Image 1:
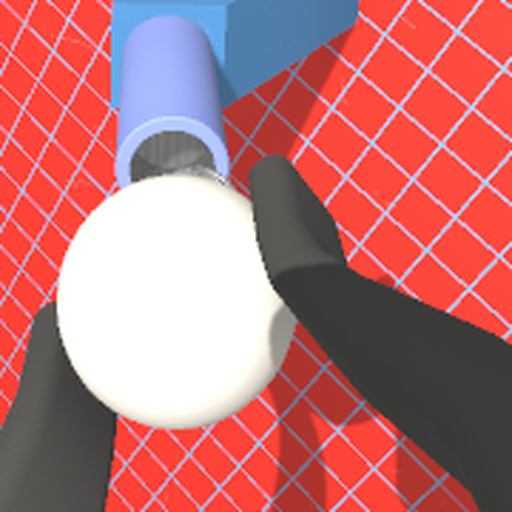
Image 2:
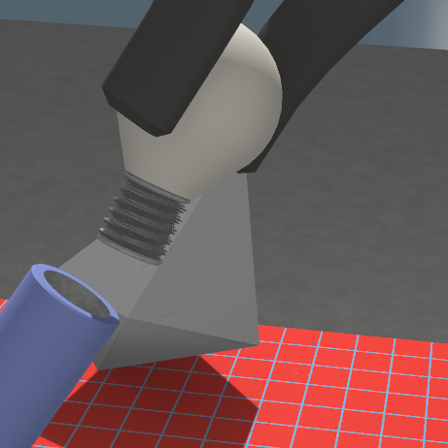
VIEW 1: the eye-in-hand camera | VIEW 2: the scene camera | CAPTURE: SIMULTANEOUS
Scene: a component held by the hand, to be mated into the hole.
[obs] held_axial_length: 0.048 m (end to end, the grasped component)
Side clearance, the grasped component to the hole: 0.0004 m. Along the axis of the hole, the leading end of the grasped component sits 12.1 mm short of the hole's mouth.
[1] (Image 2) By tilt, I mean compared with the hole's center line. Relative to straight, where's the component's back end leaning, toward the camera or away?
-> It's leaning away from the camera.

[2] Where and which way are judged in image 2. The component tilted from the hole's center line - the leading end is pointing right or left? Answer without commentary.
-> Right

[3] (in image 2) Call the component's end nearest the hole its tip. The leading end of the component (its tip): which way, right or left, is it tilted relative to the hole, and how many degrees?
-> Right, 11°

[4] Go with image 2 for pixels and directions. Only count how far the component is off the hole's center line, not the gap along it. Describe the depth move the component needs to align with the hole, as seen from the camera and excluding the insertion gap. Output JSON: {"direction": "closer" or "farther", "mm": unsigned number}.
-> {"direction": "closer", "mm": 1.7}

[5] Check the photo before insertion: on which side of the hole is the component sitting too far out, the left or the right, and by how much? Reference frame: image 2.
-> The right, 3.3 mm

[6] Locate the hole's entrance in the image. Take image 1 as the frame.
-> [172, 169]

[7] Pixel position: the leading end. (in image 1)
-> [197, 205]

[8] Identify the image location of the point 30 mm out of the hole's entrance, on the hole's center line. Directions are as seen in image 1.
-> [177, 272]

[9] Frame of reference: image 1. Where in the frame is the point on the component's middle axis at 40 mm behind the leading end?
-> [170, 326]

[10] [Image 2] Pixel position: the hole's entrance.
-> [77, 293]

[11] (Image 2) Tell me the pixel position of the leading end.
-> [128, 251]

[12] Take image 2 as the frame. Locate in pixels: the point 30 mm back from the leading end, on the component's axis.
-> [194, 107]

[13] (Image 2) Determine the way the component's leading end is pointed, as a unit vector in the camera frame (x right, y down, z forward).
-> [-0.42, 0.90, 0.09]

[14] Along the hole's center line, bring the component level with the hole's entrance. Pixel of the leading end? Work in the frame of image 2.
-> [93, 301]

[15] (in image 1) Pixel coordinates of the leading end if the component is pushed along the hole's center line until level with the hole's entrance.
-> [194, 168]
